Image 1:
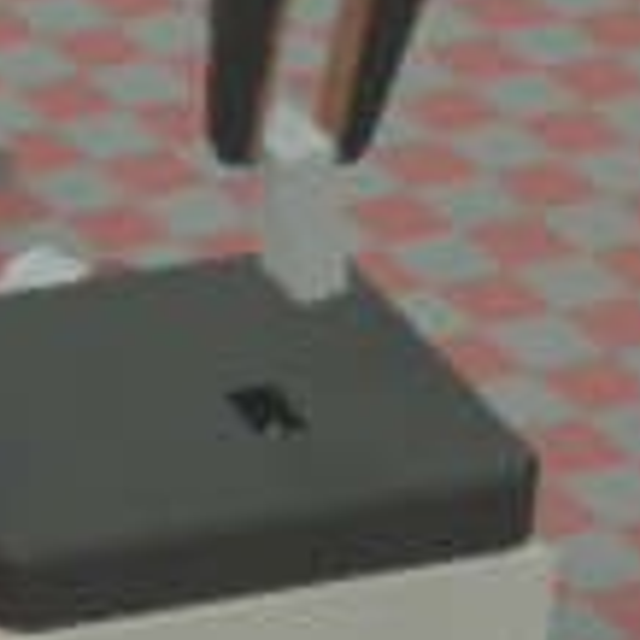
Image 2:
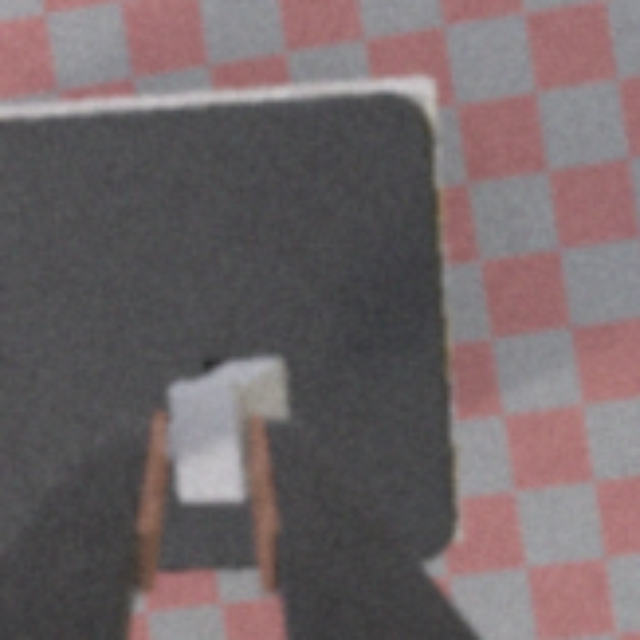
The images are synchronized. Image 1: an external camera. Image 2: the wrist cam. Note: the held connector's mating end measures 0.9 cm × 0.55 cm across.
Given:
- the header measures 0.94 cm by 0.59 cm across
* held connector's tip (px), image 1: [305, 279]
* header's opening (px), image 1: [266, 410]
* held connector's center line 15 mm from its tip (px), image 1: [289, 161]
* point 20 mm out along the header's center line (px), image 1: [280, 248]
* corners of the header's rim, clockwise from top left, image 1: [221, 392], [272, 384], [311, 427], [260, 436]
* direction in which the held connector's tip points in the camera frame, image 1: [0.23, 0.85, 0.47]
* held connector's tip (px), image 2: [261, 403]
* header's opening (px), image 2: [232, 400]
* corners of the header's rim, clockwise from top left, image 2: [202, 359], [255, 356], [261, 440], [208, 442]
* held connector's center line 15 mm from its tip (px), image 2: [217, 435]
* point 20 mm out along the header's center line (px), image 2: [212, 443]
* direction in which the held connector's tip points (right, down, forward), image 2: [0.31, -0.08, 0.95]
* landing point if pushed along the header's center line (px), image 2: [271, 376]
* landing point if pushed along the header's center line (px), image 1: [295, 392]
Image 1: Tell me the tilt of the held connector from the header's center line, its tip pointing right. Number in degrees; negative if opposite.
+10
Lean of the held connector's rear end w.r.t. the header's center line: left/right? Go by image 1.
left
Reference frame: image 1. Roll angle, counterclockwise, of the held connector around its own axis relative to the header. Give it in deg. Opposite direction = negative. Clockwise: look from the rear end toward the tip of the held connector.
+2
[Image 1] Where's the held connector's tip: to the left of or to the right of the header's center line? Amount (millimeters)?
right, 2.9 mm
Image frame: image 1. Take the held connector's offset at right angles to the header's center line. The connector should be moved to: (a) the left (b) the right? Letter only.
a
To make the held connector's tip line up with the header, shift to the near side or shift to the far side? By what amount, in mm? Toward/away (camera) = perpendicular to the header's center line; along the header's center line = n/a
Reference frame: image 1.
near side, 4.3 mm
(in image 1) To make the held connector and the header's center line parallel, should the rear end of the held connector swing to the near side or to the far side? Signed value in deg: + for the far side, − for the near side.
+4
